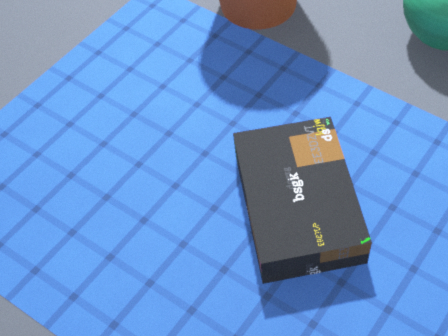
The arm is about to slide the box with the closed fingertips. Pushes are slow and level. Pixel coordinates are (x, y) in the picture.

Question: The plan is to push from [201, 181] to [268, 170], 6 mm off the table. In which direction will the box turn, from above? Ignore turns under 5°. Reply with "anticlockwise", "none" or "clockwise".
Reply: clockwise
